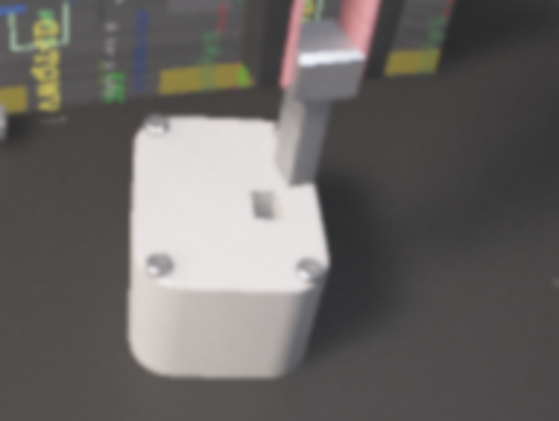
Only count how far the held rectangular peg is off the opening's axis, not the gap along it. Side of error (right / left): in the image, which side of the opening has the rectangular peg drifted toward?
Right

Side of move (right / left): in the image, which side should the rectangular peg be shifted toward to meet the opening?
Left

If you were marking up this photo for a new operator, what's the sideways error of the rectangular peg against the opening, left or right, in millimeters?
Right, 4.6 mm

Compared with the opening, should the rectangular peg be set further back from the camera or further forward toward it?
Further back

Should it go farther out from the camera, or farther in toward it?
Farther out from the camera, 7.9 mm.

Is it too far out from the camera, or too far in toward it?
Too far in toward the camera, 7.9 mm.

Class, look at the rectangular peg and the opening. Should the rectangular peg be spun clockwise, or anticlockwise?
clockwise

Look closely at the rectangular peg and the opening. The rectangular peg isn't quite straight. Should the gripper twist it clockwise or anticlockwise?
clockwise

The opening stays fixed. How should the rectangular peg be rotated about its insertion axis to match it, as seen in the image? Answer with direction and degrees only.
clockwise 14 degrees
